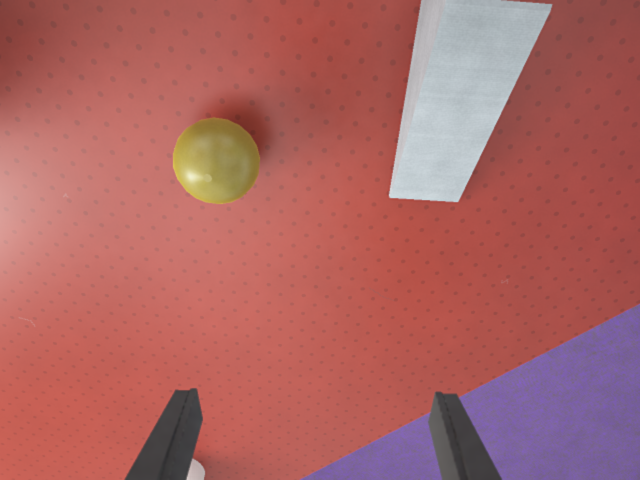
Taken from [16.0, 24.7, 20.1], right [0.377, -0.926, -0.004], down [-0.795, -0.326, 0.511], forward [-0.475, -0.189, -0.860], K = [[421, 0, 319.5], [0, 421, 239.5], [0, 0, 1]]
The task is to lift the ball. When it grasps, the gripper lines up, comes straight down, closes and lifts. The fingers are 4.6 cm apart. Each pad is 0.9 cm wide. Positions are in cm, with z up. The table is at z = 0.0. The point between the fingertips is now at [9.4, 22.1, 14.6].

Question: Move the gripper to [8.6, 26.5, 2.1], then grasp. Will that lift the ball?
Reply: Yes

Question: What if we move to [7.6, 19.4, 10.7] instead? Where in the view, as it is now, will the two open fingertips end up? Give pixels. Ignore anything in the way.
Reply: [303, 356] and [451, 358]

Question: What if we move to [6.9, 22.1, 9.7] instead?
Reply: [219, 324] and [360, 326]
